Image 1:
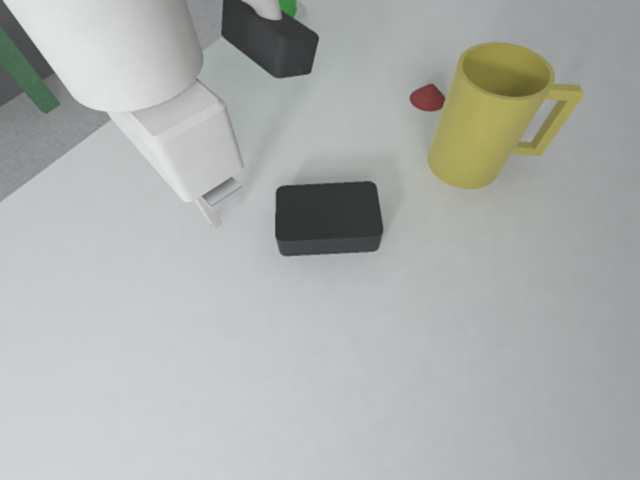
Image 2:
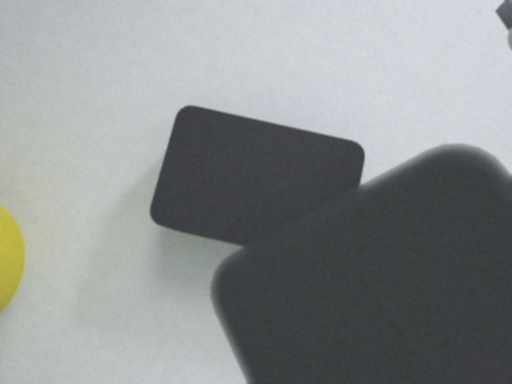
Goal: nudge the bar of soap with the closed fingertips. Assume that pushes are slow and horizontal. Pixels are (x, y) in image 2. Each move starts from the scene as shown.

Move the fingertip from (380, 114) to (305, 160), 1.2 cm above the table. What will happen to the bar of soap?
It slides, and turns clockwise by about 10° (seen from above).

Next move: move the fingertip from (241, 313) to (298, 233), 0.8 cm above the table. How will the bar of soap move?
It slides, and turns counterclockwise by about 20° (seen from above).

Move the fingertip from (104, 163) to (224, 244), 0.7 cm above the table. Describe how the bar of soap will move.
It slides, and turns counterclockwise by about 30° (seen from above).
